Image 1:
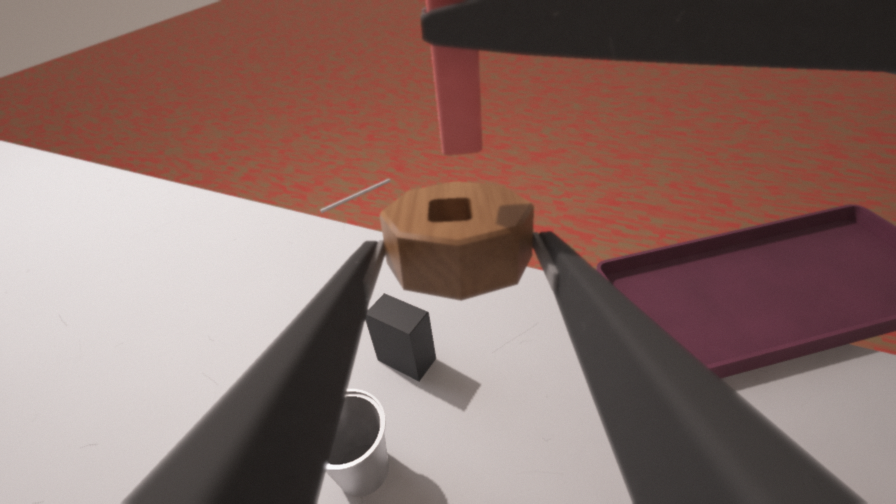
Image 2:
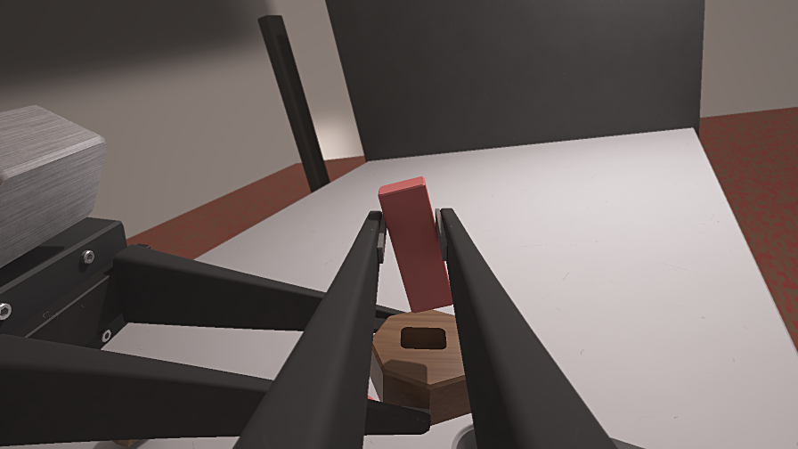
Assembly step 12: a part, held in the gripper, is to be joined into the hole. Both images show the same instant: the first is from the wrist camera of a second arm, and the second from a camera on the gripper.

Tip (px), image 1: (460, 140)
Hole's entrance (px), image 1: (450, 209)
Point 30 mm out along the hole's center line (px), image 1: (442, 88)
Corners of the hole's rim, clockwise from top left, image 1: (428, 199), (470, 196), (473, 220), (426, 223)
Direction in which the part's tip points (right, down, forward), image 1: [0.09, 0.72, 0.68]
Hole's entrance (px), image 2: (423, 337)
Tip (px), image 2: (432, 301)
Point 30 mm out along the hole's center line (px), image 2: (425, 260)
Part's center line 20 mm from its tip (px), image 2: (417, 246)
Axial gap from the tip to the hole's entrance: 17.2 mm
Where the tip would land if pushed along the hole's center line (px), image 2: (430, 345)
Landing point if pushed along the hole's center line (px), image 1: (463, 205)
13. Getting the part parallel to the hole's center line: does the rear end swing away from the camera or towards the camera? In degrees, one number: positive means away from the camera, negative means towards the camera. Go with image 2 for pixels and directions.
-1
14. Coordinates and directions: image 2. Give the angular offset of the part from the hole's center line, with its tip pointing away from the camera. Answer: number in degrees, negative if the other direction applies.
-1
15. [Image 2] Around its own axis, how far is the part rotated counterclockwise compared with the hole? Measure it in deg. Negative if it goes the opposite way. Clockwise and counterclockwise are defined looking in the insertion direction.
2
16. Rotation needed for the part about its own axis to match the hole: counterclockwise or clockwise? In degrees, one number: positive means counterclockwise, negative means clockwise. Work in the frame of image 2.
-2
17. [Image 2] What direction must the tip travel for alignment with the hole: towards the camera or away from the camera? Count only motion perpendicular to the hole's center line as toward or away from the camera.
Away
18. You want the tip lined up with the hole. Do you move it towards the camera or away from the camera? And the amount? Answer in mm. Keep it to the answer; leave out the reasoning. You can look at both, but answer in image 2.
3.5 mm away
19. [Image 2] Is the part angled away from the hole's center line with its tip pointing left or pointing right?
Right
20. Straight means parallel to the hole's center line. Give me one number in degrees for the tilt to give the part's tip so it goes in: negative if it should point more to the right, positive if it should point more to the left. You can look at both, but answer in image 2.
+15°
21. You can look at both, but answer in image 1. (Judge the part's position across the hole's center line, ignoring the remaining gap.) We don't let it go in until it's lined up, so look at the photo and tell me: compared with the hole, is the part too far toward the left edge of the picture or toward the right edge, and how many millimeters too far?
Toward the right edge, 3.6 mm
